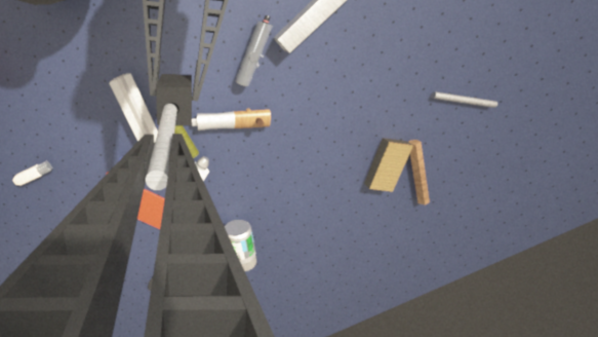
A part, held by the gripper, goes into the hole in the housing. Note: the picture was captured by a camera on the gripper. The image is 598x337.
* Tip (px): (170, 110)
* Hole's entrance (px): (172, 109)
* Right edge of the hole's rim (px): (178, 110)
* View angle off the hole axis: 18°
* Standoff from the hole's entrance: 18 mm
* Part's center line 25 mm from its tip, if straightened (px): (167, 126)
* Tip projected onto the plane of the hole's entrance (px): (171, 101)
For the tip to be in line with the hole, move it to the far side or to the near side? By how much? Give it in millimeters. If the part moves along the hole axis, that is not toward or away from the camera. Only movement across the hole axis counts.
5 mm to the far side
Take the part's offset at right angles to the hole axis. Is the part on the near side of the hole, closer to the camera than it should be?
Yes
